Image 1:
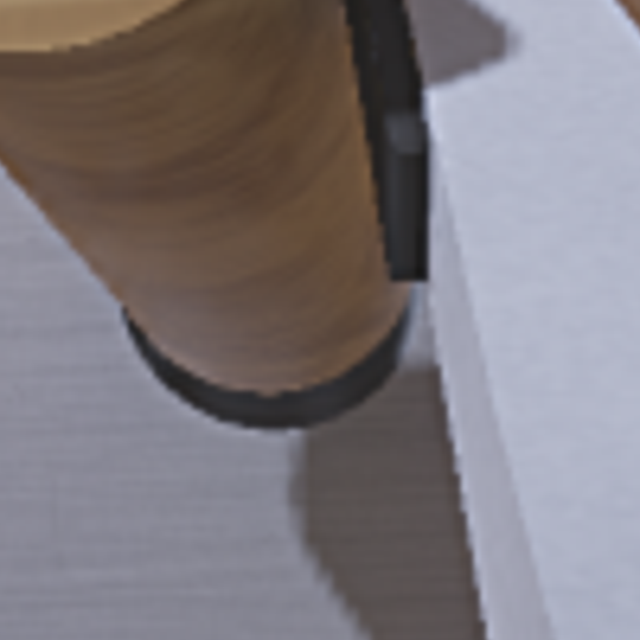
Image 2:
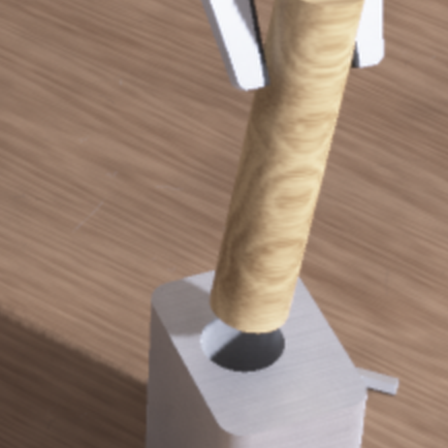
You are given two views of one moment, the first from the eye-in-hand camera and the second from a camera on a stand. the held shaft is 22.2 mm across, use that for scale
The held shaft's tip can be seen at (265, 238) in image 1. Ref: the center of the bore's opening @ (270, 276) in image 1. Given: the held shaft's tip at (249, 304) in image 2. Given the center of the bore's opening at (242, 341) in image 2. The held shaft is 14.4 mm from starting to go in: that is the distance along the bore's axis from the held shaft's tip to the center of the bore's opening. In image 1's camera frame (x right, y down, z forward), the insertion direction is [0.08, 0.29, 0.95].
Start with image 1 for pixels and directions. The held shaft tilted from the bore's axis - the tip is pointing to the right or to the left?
right
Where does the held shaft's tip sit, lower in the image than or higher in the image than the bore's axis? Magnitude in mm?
higher, 0.5 mm
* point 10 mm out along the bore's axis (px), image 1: (275, 255)
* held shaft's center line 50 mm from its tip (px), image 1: (186, 91)
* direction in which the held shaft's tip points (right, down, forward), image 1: [0.20, 0.29, 0.93]
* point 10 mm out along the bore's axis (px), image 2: (244, 315)
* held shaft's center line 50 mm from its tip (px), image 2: (282, 163)
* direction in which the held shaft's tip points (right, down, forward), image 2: [-0.17, 0.79, 0.59]
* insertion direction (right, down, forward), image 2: [-0.05, 0.78, 0.63]
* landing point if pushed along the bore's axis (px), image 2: (246, 342)
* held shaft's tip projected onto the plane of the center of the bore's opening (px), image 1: (258, 270)
